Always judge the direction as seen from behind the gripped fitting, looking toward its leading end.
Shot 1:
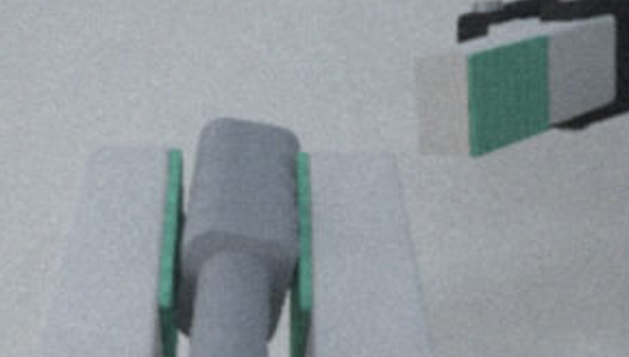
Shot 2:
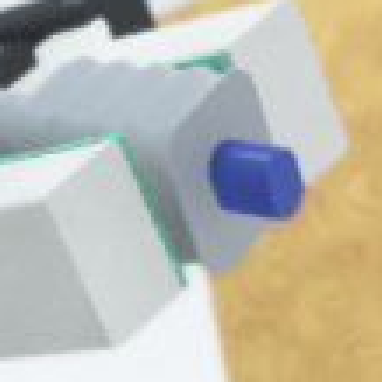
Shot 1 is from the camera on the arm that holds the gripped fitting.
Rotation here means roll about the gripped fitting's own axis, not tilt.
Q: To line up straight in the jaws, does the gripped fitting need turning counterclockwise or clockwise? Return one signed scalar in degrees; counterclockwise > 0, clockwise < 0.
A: +8.9
